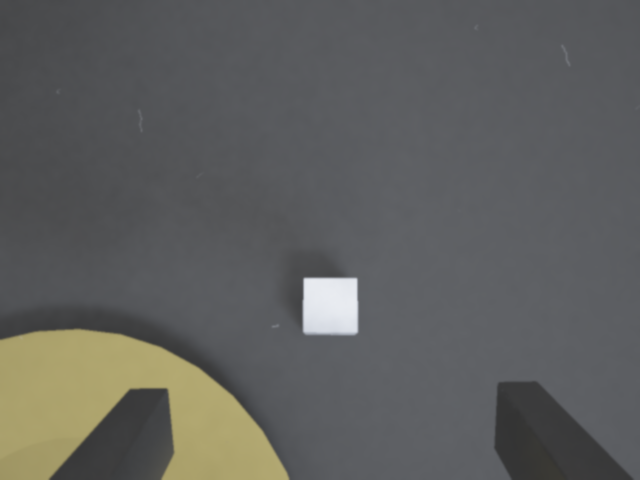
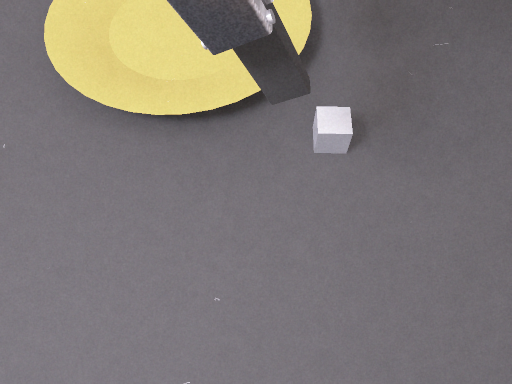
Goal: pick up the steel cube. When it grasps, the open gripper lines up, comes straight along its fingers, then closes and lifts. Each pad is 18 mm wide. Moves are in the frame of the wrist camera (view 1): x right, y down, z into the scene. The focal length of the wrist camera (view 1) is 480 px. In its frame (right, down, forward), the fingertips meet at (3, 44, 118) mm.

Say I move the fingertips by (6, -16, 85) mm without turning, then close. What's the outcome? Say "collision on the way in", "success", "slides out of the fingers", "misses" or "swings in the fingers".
success

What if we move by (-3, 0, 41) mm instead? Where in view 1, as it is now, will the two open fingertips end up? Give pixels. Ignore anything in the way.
(201, 375) and (442, 370)

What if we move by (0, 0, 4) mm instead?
(176, 415) and (489, 410)

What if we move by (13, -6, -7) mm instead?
(219, 407) and (565, 402)

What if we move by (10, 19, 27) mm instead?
(231, 449) and (495, 445)

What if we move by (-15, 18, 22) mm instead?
(141, 453) and (415, 449)
